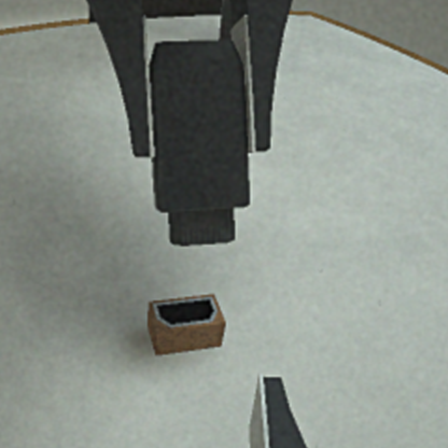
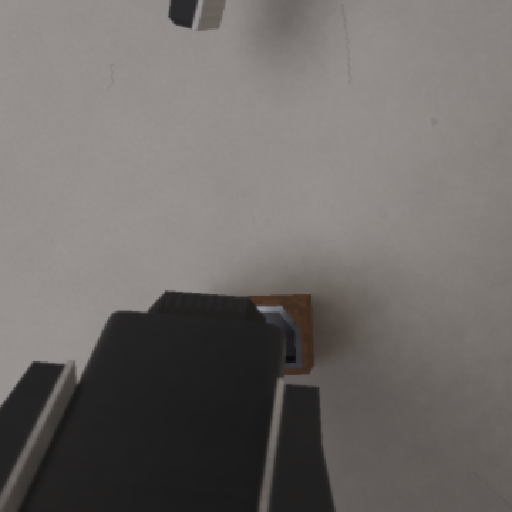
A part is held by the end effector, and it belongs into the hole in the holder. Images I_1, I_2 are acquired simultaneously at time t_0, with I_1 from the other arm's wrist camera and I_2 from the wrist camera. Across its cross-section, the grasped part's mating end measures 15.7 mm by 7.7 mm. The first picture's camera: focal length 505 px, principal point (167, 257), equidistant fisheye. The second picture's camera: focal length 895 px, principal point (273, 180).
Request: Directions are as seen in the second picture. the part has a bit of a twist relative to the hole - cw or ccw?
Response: cw
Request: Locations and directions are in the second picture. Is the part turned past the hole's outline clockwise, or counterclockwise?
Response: clockwise
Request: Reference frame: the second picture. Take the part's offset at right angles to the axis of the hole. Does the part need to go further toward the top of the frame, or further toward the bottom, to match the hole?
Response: Further toward the bottom
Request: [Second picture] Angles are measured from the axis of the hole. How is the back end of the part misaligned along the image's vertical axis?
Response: Tilted down
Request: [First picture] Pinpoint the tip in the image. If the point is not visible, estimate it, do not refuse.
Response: (203, 242)
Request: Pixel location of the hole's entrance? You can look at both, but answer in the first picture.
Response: (186, 312)
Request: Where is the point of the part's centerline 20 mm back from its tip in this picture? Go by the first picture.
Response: (199, 159)
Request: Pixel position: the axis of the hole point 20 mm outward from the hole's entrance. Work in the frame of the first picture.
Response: (192, 259)
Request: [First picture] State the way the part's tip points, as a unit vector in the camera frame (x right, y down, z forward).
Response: [0.06, 0.98, 0.21]
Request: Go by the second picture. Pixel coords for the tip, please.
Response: (207, 317)
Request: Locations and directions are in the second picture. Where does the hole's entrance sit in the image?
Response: (246, 338)
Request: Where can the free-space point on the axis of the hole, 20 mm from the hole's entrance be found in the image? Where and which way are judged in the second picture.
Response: (223, 355)
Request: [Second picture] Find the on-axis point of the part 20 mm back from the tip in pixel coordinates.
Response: (178, 416)
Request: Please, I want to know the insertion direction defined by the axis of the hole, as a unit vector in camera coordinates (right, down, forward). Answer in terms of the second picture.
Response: [0.13, 0.05, 0.99]
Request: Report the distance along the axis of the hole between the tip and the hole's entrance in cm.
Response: 3.08 cm
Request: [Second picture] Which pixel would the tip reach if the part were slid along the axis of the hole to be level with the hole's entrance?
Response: (245, 298)
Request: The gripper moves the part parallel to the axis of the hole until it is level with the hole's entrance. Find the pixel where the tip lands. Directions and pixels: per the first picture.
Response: (192, 328)
